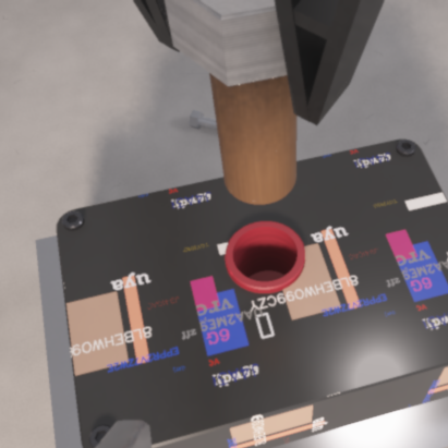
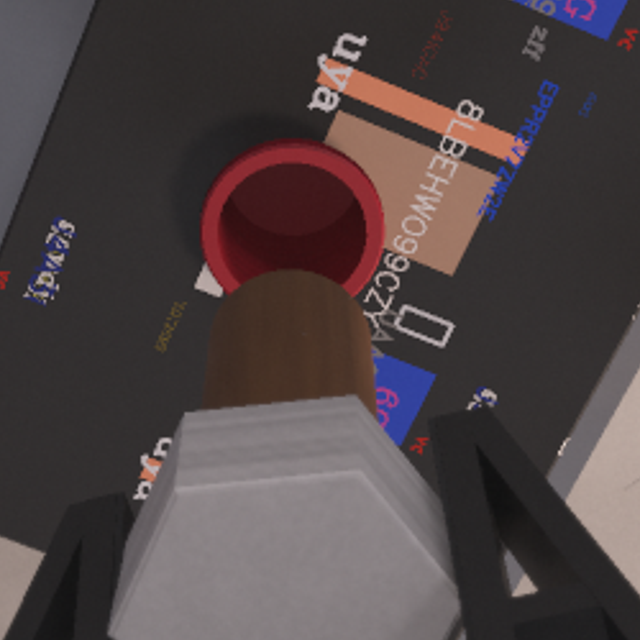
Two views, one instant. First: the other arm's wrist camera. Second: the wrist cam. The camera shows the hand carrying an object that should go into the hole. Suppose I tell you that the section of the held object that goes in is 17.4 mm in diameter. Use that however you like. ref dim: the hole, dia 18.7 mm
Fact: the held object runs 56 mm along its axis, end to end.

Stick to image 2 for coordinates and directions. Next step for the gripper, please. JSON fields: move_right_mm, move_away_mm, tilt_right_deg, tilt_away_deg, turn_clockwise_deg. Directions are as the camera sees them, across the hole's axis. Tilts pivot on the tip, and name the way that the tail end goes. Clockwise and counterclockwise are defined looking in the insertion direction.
{"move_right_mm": 0.0, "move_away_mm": 0.0, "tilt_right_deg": 0, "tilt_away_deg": 0, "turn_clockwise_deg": 0}
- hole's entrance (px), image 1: [265, 253]
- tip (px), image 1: [260, 175]
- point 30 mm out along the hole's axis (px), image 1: [261, 189]
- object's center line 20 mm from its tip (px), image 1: [256, 116]
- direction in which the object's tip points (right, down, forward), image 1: [-0.02, 0.52, 0.85]
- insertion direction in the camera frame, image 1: [-0.02, 0.52, 0.85]
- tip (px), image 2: [290, 345]
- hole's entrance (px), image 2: [291, 234]
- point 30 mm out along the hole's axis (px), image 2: [290, 326]
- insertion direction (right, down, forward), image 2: [0.05, -0.40, 0.91]
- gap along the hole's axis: 35.5 mm
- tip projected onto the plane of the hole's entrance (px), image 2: [291, 234]
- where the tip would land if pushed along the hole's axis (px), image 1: [265, 253]
